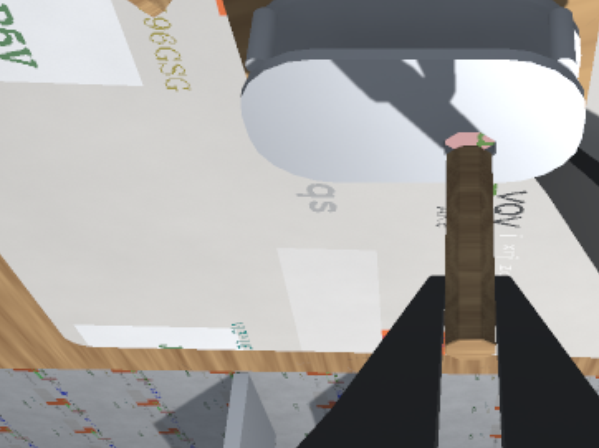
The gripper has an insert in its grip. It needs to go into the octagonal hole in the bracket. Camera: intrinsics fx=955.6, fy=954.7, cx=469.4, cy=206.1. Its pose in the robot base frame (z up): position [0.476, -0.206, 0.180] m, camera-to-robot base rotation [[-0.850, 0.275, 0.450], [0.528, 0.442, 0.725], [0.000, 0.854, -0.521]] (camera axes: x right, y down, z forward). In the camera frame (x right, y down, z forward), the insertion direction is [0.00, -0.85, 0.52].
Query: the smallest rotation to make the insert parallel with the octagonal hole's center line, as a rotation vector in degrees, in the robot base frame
[0, 0, 0]

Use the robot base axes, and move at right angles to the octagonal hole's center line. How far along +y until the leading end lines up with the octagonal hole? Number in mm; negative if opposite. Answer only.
0.2

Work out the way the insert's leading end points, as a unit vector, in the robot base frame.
[0.01, 0.00, -1.00]

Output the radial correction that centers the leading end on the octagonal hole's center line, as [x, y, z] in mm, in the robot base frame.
[0.0, 0.2, 0.0]

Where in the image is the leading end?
(469, 158)

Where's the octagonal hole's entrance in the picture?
(469, 148)

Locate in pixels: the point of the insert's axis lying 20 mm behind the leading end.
(469, 238)

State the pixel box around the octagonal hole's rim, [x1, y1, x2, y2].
[444, 133, 494, 162]

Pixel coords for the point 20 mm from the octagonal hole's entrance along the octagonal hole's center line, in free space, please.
(469, 226)

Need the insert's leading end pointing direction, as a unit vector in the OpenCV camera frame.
[0.00, -0.85, 0.52]

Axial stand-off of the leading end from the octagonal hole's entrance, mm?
2.8 mm

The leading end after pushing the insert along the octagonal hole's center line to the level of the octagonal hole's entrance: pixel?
(469, 147)
